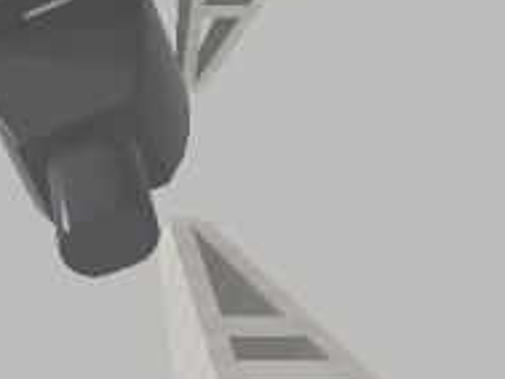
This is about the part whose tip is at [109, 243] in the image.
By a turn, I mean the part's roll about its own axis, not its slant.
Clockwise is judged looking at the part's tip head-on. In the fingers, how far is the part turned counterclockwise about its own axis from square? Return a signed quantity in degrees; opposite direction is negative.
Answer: +24
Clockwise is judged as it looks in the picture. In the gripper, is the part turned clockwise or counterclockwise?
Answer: Counterclockwise
